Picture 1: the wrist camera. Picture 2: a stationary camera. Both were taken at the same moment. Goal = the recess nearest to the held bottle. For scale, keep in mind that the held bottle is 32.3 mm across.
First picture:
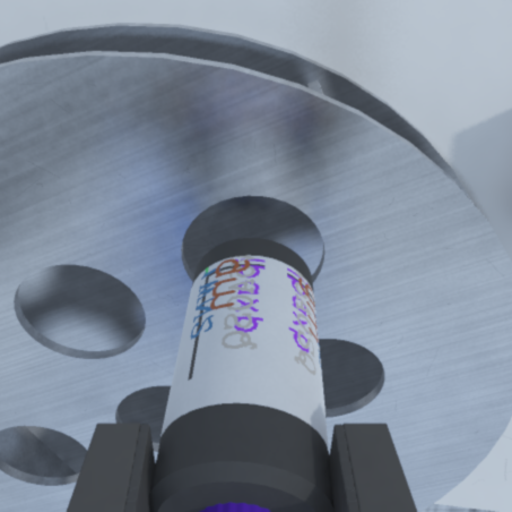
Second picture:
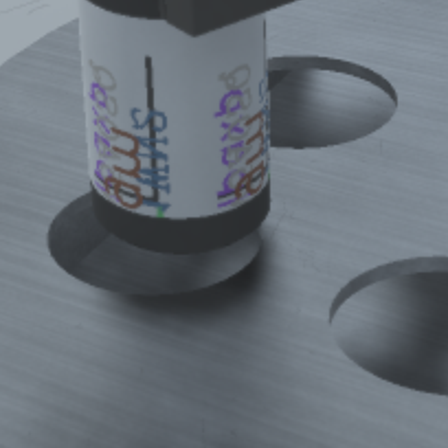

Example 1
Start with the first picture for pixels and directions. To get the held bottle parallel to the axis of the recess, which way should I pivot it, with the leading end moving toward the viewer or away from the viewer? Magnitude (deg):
away, 0.1°

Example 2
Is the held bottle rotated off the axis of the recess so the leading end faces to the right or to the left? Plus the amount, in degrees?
right, 2.0°

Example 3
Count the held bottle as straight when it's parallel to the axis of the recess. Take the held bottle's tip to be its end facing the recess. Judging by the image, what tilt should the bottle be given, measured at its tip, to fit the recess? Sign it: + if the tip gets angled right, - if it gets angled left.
-2.0°

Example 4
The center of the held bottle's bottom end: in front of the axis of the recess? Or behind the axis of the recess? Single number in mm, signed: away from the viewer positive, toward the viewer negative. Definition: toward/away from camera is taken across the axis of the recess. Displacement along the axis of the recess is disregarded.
6
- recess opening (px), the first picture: x=252, y=255
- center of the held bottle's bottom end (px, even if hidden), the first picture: x=253, y=280
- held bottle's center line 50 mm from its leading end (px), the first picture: x=243, y=464
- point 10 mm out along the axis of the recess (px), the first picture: x=252, y=281
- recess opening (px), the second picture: x=153, y=233
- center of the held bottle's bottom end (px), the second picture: x=180, y=209
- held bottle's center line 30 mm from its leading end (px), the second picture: x=173, y=68
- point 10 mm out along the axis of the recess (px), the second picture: x=149, y=187
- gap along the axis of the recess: 3 mm
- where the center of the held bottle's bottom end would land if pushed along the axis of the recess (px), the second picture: x=181, y=221
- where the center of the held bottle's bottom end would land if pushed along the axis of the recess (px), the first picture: x=253, y=273

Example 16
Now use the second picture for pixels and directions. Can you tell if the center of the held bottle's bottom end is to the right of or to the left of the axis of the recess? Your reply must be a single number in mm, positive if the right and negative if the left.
5

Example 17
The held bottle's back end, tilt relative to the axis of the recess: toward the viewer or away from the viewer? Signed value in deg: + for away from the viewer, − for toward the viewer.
-1.6

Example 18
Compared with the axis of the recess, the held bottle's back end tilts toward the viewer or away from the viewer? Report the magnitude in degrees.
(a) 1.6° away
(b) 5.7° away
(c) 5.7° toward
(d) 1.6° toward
d
